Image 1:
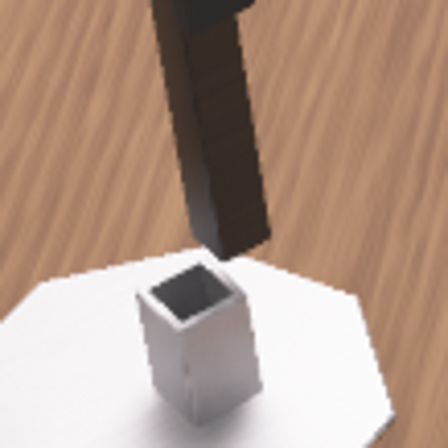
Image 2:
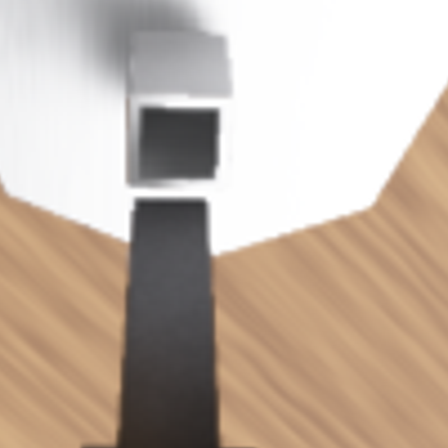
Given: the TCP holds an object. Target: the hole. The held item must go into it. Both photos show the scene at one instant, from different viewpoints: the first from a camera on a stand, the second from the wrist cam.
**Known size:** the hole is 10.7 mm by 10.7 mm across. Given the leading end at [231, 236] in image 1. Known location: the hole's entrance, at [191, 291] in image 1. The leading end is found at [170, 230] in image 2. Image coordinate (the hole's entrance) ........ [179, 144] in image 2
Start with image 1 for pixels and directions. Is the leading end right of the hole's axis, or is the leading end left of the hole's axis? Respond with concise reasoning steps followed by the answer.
Leading end at [231, 236], hole at [191, 291]
Gap along the axis ≈ 7.8 mm
Pushed straight in, it lands at [237, 271]
Its miss has a component of 49.2 px right
Scale that way ≈ 6.06 px/mm
Offset = 49.2 / 6.06 = 8.1 mm
=> right
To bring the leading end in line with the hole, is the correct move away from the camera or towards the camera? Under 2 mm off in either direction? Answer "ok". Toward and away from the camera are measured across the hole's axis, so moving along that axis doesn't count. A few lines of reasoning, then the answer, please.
Image 1: leading end at [231, 236], hole at [191, 291]
Image 2: leading end at [170, 230], hole at [179, 144]
Let g be the gap along the axis, d the offset away from image 1's camera, and s the offset to the right in image 1
s ≈ 8.1 mm
In image 1 it looks 7.9 mm out along the axis: 0.75 g + 0.66 d - 0.01 s = 7.9
In image 2 it looks -1.3 mm across the axis (right is positive): 0.87 d - 0.49 s = -1.3
Solving: g = 7.9 mm, d = 3.1 mm
=> towards
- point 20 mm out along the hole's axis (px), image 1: [174, 201]
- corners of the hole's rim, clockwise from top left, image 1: [146, 289], [200, 261], [235, 293], [181, 322]
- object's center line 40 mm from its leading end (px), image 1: [199, 47]
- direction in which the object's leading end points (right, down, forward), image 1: [0.01, 0.75, 0.66]
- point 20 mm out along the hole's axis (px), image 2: [179, 218]
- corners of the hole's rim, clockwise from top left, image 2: [139, 105], [222, 108], [217, 181], [137, 178]
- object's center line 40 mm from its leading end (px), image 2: [168, 424]
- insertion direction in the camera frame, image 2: [0.03, -0.53, 0.85]
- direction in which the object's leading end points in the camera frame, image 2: [0.03, -0.53, 0.85]
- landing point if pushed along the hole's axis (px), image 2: [170, 201]
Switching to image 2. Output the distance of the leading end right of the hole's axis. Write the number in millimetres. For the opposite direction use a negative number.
-1.2
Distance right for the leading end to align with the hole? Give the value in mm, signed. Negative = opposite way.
1.2
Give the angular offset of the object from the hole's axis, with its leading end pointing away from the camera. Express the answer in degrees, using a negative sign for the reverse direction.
0
